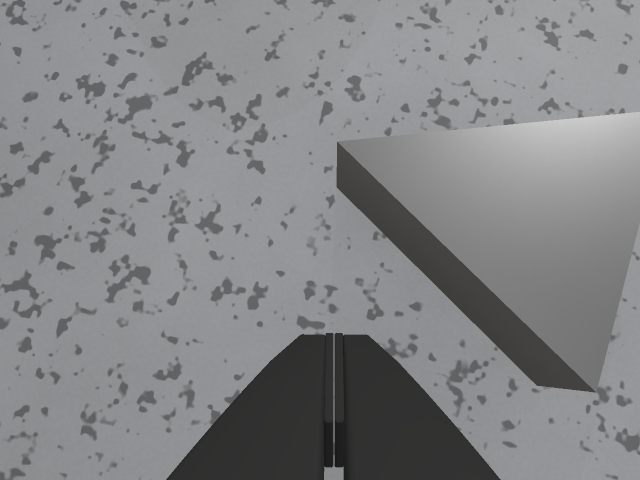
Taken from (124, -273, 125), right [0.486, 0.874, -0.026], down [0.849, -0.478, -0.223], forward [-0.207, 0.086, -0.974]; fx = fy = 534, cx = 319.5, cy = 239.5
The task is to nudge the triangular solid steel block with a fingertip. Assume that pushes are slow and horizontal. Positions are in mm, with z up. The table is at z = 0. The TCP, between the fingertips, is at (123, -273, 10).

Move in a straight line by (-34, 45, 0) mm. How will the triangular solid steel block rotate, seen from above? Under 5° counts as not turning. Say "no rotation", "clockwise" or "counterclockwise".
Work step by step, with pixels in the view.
The push goes from (334, 355) to (430, 125).
In the view, it goes mostly up.
The center of mass is at (507, 226). Projected to the push's height, it's at (501, 230).
The push's line passes left of the center of mass.
Pushing up, left of the center of mass, turns it clockwise.
Answer: clockwise

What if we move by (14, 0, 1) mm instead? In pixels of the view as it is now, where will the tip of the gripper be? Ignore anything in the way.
(368, 418)

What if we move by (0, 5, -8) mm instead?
(354, 344)
